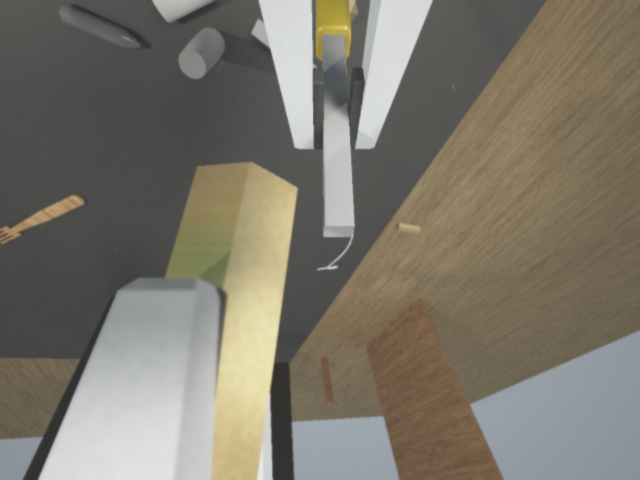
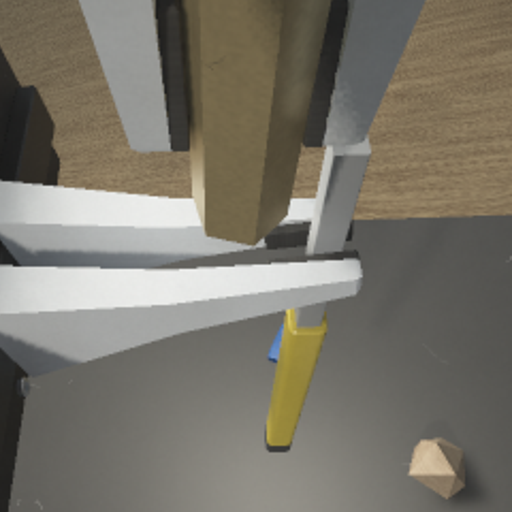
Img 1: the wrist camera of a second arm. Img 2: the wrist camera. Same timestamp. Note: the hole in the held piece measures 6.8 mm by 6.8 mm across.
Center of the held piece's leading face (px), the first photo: (249, 188)
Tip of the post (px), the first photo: (338, 231)
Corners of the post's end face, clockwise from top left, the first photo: (323, 226), (354, 226), (351, 236), (323, 236)
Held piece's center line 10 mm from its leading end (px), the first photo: (235, 253)
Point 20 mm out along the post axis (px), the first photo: (341, 329)
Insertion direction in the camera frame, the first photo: [0.00, -0.93, 0.36]
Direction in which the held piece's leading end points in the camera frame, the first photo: [0.09, -0.94, 0.34]
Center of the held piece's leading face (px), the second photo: (239, 207)
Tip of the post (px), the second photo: (350, 141)
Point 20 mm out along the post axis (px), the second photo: (377, 30)
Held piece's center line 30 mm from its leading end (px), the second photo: (250, 43)
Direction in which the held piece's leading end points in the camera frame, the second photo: [0.00, 0.40, 0.92]
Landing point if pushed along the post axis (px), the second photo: (239, 210)
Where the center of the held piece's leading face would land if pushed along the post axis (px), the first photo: (249, 183)
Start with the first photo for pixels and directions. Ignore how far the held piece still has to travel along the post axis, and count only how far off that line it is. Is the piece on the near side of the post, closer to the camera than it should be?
Yes
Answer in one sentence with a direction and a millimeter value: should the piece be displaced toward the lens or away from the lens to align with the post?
It should be displaced 18.4 mm away from the lens.
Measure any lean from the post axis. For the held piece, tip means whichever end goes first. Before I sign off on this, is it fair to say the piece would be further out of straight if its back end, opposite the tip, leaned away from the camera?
Yes
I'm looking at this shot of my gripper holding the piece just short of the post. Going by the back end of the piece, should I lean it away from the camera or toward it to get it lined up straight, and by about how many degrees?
Toward the camera, 2°
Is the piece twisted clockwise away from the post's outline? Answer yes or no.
No
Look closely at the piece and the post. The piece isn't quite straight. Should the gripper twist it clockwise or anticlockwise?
clockwise
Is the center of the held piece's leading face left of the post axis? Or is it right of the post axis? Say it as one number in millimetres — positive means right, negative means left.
-15.8
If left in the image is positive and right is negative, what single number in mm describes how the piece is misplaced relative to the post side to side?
+15.8 mm
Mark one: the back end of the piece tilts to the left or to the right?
left
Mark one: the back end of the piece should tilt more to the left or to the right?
right
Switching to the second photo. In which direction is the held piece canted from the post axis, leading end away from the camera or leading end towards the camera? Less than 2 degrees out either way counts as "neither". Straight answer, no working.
Away
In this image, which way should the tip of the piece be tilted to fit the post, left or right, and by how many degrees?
Right, 2 degrees
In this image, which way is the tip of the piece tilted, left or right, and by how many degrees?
Left, 2 degrees
